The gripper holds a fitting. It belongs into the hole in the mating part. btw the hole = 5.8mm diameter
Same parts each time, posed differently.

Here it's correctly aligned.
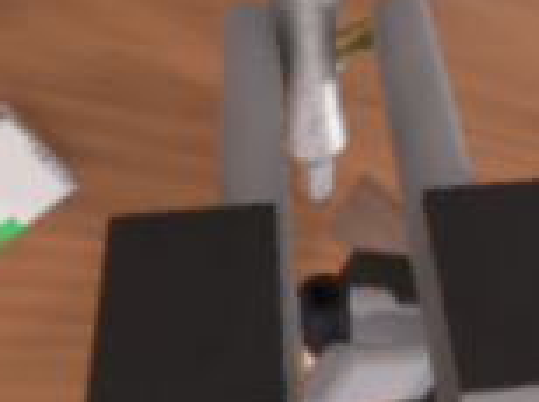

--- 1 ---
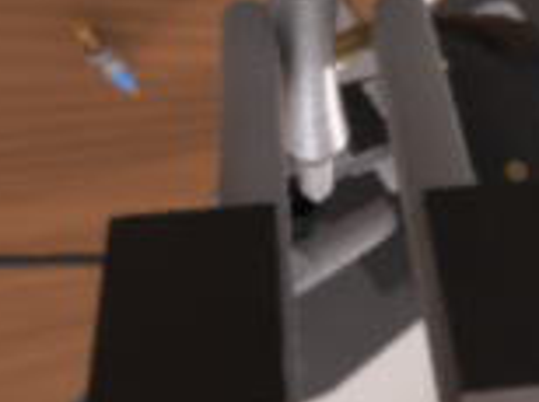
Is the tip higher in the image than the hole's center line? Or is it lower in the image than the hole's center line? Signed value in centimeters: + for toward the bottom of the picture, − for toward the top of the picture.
0.1
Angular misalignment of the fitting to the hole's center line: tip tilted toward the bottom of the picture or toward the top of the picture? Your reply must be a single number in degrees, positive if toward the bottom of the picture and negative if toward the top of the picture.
26
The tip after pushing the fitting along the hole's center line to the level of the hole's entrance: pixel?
[308, 208]

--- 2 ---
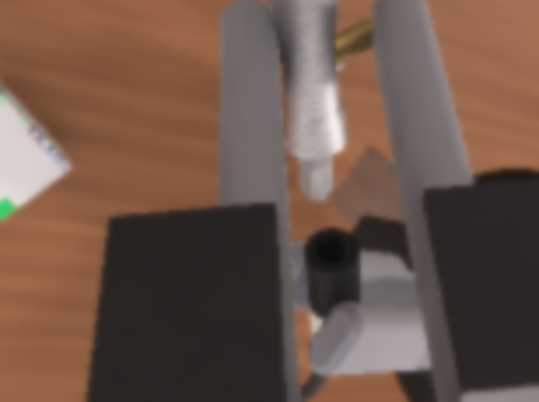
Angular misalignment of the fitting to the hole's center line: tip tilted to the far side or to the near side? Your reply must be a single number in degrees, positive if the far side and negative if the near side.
0
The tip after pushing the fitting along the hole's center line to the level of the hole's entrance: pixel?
[321, 250]

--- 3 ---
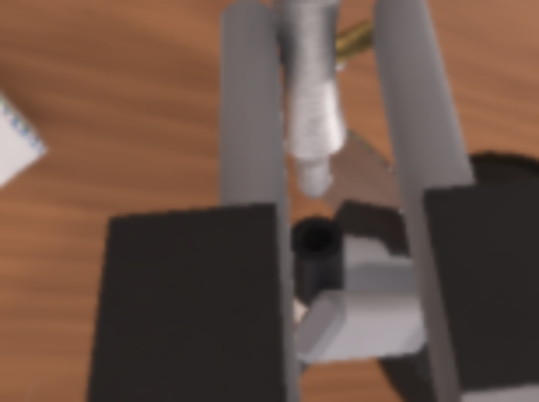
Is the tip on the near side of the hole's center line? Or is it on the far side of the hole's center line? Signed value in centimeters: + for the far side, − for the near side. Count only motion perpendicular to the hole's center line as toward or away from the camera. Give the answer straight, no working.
0.0
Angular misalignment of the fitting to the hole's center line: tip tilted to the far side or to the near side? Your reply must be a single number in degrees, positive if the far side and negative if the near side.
0
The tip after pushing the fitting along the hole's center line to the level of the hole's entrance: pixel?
[316, 238]

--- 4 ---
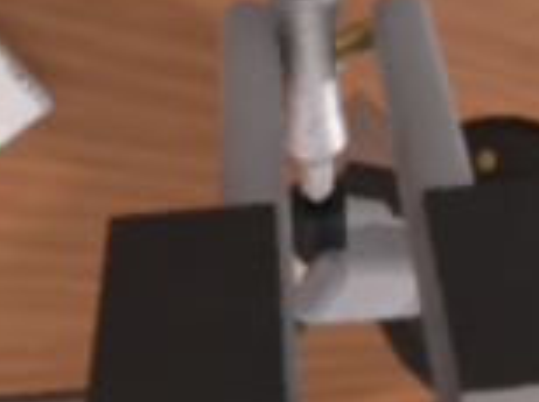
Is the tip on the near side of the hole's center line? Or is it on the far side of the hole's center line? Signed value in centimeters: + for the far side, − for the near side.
-0.4
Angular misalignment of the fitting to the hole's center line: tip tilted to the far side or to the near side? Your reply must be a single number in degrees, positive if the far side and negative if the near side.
-3
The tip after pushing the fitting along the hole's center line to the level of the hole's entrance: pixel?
[318, 214]

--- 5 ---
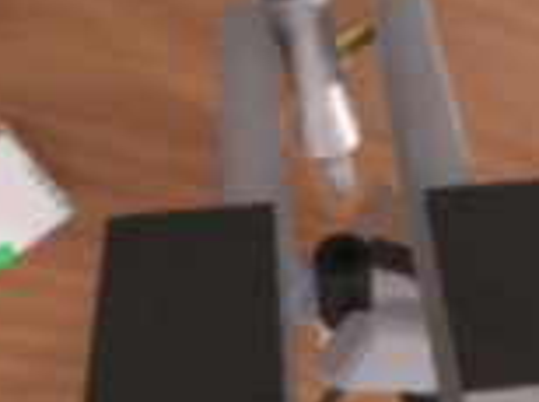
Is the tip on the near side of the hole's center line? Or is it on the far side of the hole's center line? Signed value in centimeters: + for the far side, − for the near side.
0.3
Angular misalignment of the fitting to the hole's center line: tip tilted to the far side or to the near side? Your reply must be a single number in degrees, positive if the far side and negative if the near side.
6
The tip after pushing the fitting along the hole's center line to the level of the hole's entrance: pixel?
[342, 238]

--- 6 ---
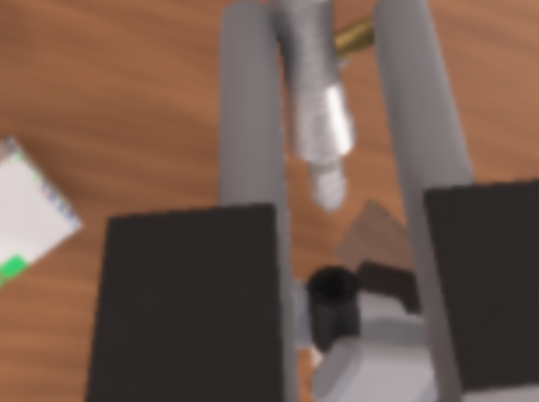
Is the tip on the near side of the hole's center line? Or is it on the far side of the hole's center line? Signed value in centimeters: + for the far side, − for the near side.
-0.6
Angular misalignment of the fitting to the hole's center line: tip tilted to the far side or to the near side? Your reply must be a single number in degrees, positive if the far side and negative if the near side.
-1
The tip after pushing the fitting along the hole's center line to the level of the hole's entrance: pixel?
[336, 311]

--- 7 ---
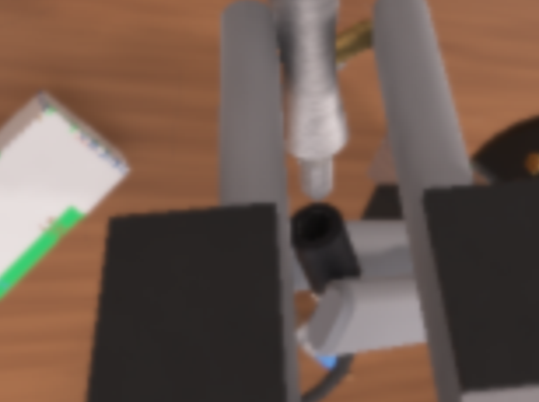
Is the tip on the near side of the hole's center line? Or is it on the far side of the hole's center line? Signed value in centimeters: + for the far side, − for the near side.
0.2
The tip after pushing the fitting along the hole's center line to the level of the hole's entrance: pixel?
[324, 213]
